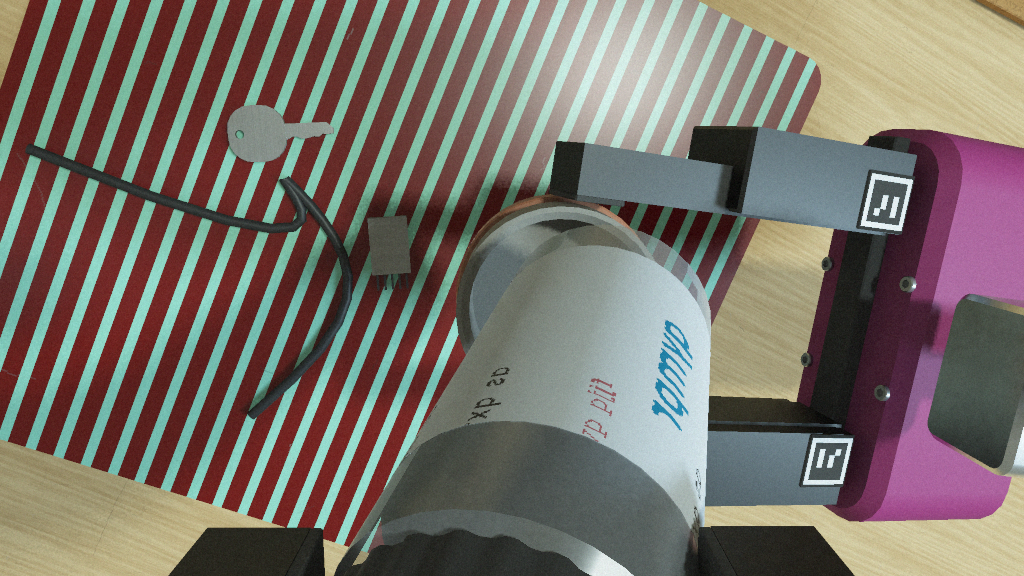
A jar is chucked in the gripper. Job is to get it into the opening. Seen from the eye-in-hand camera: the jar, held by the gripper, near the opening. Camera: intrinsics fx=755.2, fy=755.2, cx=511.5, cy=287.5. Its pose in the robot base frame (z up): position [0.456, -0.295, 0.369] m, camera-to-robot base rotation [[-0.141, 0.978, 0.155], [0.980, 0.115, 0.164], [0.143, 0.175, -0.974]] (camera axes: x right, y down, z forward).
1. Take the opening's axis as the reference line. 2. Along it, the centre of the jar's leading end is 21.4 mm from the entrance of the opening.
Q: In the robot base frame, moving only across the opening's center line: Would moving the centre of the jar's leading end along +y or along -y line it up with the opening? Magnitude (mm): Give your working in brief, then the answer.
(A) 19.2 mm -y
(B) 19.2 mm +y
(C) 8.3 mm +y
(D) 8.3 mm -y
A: Move right ≈ -9.0 mm, along [-0.14, 0.98, 0.14]
Move down in the image ≈ 3.5 mm, along [0.99, 0.14, 0.01]
y: -9.0 × 0.98 + 3.5 × 0.14 = -8.3 mm
So: D
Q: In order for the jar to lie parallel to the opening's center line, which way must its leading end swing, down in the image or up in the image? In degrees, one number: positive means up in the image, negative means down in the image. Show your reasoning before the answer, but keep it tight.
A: Leading end at (607, 316)
50 mm back along its center line: (567, 447)
If it were straight, that would be at (646, 380)
The difference has a component of 74.1 px down in the image
At about 5.75 px/mm, that's 74.1 / 5.75 = 12.9 mm
Its tail end leans asin(12.9 / 50) = 15° that way, so its leading end points up in the image
So: -15
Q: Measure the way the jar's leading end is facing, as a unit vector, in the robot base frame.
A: [-0.30, 0.34, -0.89]
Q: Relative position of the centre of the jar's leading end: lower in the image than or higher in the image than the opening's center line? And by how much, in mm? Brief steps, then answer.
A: Leading end at (607, 316), opening at (561, 312)
Gap along the axis ≈ 21.4 mm
Pushed straight in, it lands at (596, 298)
Its miss has a component of 13.6 px up in the image
Scale that way ≈ 3.83 px/mm
Offset = 13.6 / 3.83 = 3.6 mm
So: Higher, 3.6 mm
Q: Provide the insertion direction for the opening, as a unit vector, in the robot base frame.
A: [-0.01, 0.14, -0.99]
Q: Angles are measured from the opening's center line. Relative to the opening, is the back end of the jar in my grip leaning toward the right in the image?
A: No
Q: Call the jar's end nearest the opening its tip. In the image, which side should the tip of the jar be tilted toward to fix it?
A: Left
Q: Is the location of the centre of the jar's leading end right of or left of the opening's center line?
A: Right
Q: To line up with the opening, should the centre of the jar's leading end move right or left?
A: Left
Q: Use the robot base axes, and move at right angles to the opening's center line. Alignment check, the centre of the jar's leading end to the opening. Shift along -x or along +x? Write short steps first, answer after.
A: Move right ≈ -9.0 mm, along [-0.14, 0.98, 0.14]
Move down in the image ≈ 3.5 mm, along [0.99, 0.14, 0.01]
x: -9.0 × -0.14 + 3.5 × 0.99 = 4.7 mm
So: +x
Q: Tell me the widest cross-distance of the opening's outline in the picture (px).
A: 185 px
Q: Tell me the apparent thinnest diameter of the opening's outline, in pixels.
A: 180 px
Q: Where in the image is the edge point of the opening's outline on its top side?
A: (562, 219)
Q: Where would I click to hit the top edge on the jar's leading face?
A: (606, 230)
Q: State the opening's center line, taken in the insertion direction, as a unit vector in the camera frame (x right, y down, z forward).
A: [0.00, -0.17, 0.99]
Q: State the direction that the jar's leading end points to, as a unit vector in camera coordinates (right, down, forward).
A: [0.25, -0.41, 0.88]
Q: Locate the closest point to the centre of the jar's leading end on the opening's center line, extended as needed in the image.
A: (567, 331)
